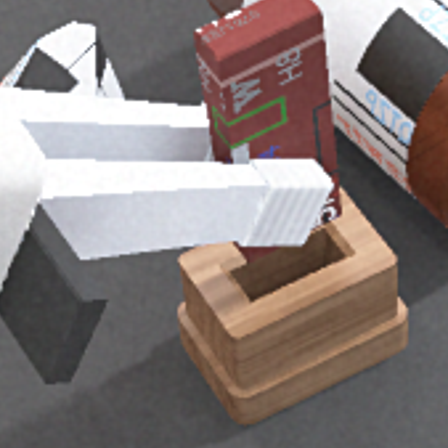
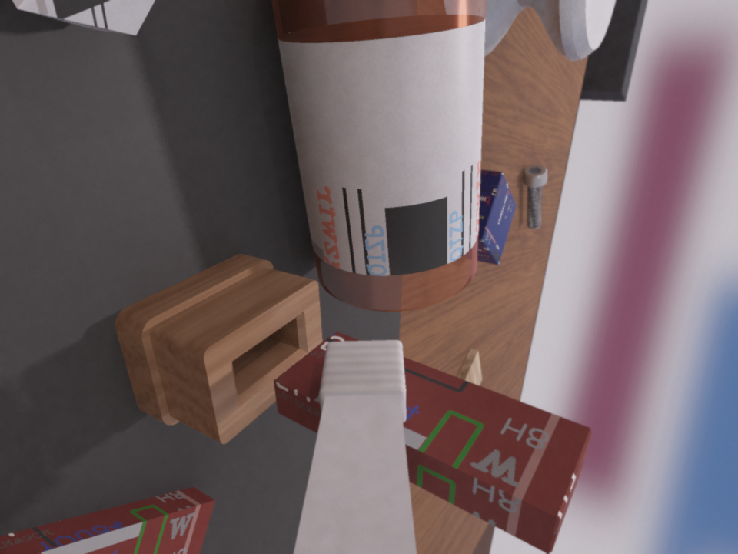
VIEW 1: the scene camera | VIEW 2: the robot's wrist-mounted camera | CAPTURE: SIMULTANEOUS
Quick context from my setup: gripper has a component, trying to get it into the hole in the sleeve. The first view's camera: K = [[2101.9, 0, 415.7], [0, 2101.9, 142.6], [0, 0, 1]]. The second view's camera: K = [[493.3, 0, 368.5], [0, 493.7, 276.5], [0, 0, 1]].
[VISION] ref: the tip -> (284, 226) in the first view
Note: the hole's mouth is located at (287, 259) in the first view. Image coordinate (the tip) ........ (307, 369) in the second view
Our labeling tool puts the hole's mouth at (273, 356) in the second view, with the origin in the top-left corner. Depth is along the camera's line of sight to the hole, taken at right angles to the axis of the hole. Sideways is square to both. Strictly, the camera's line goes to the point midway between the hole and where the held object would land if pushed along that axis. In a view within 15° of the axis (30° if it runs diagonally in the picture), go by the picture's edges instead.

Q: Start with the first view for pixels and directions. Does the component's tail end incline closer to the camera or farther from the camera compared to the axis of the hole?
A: Closer
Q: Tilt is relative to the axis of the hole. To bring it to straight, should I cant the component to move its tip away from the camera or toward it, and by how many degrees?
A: Tip toward the camera, 2°
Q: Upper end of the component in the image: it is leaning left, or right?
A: left
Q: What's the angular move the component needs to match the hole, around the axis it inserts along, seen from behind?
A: 2 degrees clockwise
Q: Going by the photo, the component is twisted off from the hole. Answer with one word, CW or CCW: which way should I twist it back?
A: CW
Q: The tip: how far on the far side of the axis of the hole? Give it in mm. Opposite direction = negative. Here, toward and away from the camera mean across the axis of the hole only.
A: 0.0
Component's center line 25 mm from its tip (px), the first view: (274, 148)
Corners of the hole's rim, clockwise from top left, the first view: (228, 266), (323, 222), (346, 252), (250, 297)
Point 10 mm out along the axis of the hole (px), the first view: (285, 228)
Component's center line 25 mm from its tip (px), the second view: (395, 408)
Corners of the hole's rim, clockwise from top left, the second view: (236, 363), (300, 318), (303, 350), (242, 398)
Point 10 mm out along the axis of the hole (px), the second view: (304, 368)
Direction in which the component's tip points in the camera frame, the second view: [-0.83, -0.25, 0.50]
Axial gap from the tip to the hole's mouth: 10.8 mm
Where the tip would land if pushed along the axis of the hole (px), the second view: (273, 356)
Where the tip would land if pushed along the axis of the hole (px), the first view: (287, 259)
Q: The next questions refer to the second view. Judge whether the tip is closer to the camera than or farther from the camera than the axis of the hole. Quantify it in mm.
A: 0.0 mm
